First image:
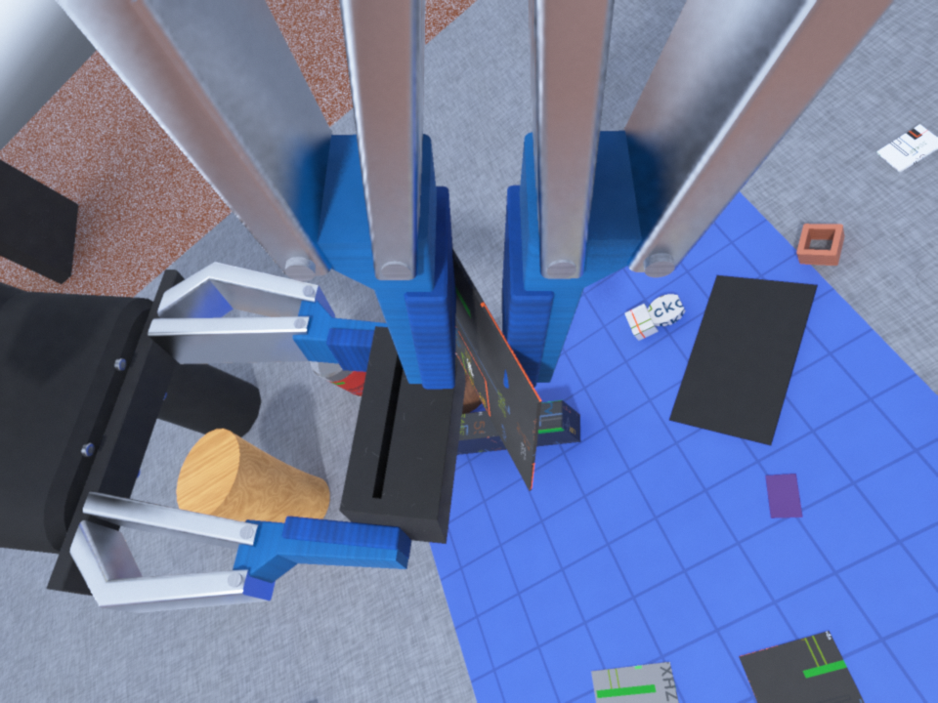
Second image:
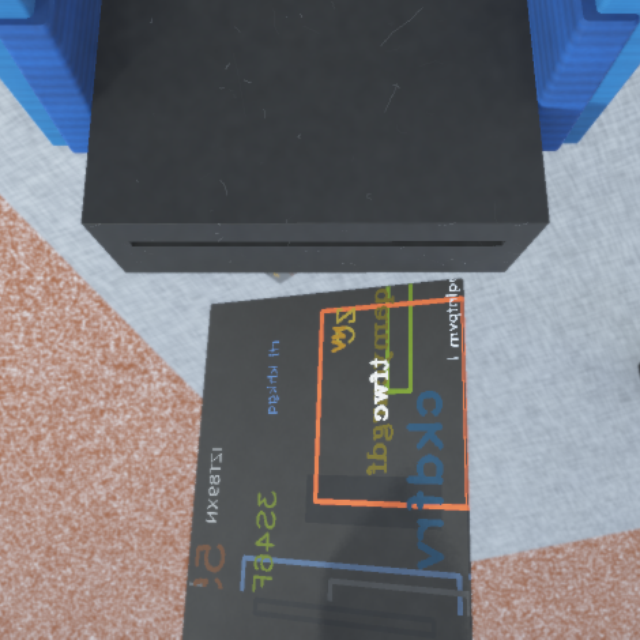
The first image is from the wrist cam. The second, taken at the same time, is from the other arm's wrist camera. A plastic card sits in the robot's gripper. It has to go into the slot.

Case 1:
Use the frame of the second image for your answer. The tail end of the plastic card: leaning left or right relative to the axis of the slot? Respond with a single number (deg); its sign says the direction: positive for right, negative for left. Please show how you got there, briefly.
Tip at [326, 292]
50 mm back along its center line: [315, 595]
If it were straight, that would be at [329, 594]
The difference has a component of 13.5 px left
At about 6.11 px/mm, that's 13.5 / 6.11 = 2.2 mm
Its tail end leans asin(2.2 / 50) = 3° that way, so its tip points right
Answer: -3

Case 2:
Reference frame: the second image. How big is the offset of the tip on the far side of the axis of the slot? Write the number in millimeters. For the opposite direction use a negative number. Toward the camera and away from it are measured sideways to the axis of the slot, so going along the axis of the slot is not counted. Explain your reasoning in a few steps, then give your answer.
The second image: tip at [326, 292], slot at [316, 243]
The first image: tip at [490, 417], slot at [391, 414]
Let g be the gap along the axis, d the offset away from the second image's camera, and s the offset to the right in the second image
s ≈ 1.6 mm
In the second image it looks 8.9 mm out along the axis: 0.97 g + 0.25 d = 8.9
In the first image it looks 29.5 mm across the axis (right is positive): 0.87 d + 0.49 s = 29.5
Solving: g = 0.7 mm, d = 33.0 mm
Answer: 33.0

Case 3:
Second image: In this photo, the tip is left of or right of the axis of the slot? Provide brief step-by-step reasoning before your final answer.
Tip at [326, 292], slot at [316, 243]
Gap along the axis ≈ 0.7 mm
Pushed straight in, it lands at [326, 288]
Its miss has a component of 9.5 px right
Scale that way ≈ 5.97 px/mm
Offset = 9.5 / 5.97 = 1.6 mm
Answer: right

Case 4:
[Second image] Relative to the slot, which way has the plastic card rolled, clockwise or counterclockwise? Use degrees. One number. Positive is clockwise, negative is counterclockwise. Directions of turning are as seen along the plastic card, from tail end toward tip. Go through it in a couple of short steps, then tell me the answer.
Across its tip, its midline runs from [217, 303] to [454, 279]
Matched to the slot, that would run from [188, 286] to [466, 298]
So it's rolled about 33° counterclockwise
Answer: -33

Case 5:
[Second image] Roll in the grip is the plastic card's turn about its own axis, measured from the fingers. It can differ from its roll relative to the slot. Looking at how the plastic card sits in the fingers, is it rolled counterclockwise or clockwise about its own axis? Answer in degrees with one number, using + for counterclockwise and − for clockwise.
26

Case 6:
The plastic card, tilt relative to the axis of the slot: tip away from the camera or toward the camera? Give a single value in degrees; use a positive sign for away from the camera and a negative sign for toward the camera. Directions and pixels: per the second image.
2

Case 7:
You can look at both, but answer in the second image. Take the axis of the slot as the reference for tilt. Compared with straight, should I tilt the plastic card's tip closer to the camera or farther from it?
Closer to the camera.
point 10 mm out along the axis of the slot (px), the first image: [386, 403]
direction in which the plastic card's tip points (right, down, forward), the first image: [0.07, 0.40, 0.91]
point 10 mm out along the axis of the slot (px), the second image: [316, 310]
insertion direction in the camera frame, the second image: [0.00, -0.93, 0.36]
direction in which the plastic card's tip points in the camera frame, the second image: [0.05, -0.92, 0.39]
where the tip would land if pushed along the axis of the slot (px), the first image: [490, 417]

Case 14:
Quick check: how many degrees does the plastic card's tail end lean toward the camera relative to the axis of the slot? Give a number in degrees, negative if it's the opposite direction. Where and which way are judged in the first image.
2

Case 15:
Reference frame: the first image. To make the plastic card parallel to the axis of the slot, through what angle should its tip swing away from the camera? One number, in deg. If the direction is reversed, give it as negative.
-2
